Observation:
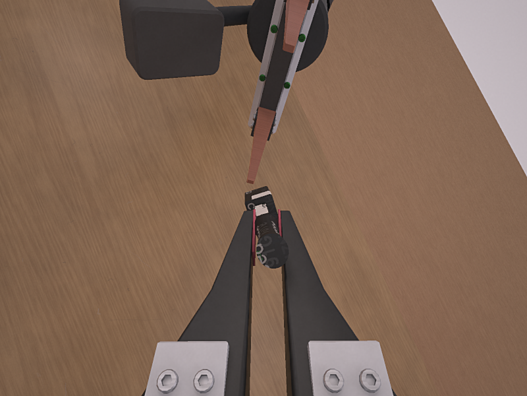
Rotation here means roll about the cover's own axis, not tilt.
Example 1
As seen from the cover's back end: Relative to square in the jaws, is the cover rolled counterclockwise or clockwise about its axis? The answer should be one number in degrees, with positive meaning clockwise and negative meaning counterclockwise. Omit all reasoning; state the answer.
-16.9
